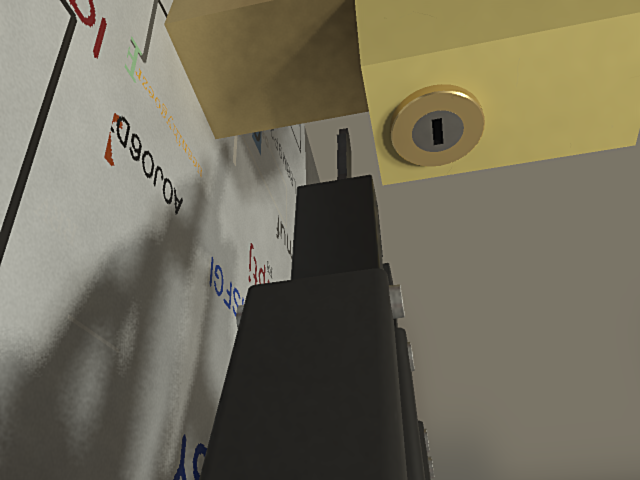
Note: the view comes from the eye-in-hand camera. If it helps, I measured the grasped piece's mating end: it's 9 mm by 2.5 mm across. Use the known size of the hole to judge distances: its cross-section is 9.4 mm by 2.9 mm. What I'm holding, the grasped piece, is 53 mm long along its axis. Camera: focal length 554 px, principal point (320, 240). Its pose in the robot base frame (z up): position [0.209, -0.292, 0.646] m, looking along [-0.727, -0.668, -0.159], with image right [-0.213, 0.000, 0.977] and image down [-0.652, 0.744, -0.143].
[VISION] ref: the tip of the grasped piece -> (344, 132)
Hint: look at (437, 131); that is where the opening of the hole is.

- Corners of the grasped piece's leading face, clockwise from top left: (339, 129), (347, 127), (349, 135), (340, 137)
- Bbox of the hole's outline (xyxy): [431, 117, 443, 145]
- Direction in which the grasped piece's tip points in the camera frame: [0.04, -0.73, 0.68]
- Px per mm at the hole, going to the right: 3.5
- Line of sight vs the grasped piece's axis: 36°
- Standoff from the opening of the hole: 4.5 mm
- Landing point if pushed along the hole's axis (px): (343, 122)
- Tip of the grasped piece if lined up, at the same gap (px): (439, 141)

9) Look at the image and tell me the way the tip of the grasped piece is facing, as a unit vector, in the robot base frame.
[-0.03, -1.00, 0.03]

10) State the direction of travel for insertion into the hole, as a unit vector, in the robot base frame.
[0.00, -1.00, 0.00]

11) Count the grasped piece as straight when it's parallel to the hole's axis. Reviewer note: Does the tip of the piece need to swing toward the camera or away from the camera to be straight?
The tip needs to swing 2° toward the camera.

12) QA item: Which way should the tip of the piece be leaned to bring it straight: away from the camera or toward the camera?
The tip should be leaned 2° toward the camera.

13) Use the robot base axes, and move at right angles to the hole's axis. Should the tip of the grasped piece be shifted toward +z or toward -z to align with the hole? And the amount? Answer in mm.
+z, 26.2 mm

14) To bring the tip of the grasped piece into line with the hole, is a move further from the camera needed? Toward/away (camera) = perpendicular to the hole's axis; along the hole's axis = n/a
Yes

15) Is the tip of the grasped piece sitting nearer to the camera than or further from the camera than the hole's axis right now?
Nearer

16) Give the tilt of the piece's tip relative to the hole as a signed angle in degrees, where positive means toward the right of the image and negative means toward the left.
+2°

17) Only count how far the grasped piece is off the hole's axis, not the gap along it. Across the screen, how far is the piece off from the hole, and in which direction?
26.2 mm to the left

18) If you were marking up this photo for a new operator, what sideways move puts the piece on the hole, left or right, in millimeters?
Right, 26.2 mm
